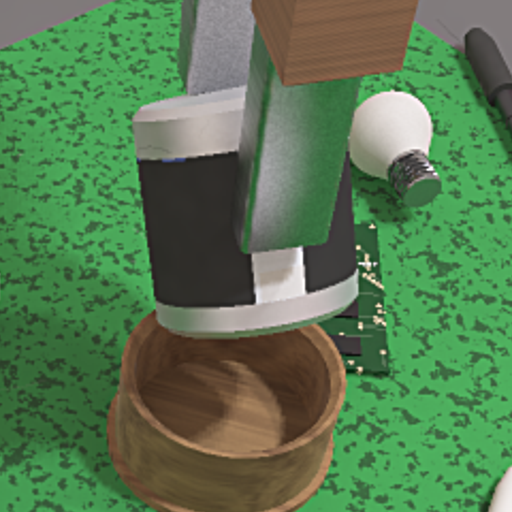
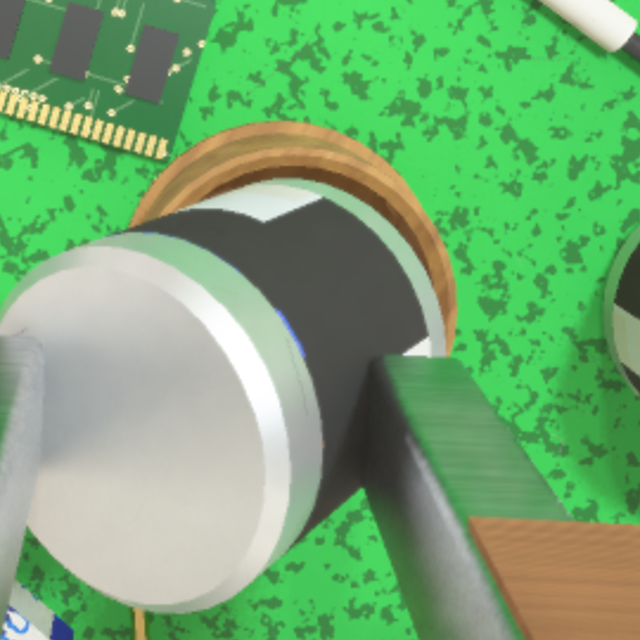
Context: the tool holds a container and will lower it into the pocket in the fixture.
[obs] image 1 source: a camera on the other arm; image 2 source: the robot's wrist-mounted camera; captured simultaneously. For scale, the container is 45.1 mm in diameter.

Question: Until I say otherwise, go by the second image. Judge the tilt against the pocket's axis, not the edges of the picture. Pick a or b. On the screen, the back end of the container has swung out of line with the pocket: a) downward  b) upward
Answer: a

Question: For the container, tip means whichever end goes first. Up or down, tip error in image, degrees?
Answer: Up 4°

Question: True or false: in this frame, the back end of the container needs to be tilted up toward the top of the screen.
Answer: True

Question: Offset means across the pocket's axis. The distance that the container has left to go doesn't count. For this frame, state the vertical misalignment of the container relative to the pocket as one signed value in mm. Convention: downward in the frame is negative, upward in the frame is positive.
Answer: +2.4 mm

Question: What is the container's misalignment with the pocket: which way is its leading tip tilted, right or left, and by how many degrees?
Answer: Right, 34 degrees

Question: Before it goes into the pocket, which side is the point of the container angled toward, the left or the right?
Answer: It's angled toward the right.
